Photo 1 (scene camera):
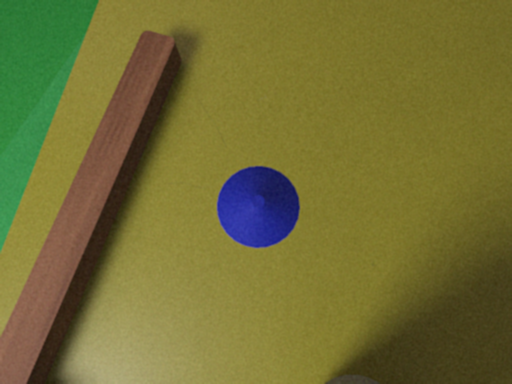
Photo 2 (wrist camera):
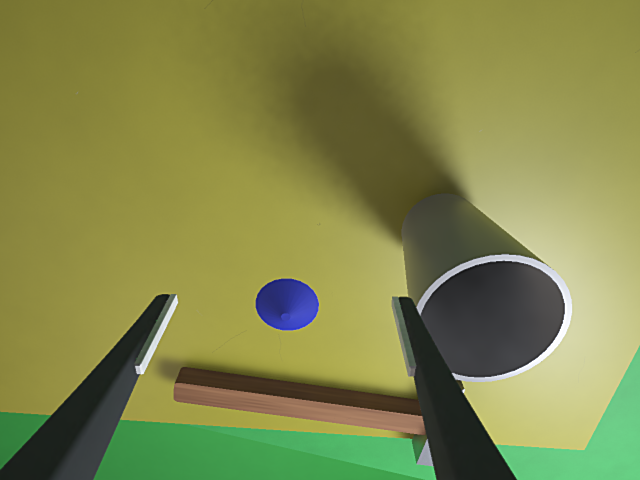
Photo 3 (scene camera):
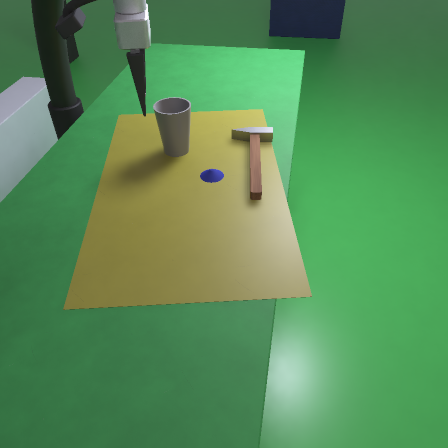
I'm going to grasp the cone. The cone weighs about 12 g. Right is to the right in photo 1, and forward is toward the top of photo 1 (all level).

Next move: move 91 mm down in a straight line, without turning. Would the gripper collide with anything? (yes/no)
no
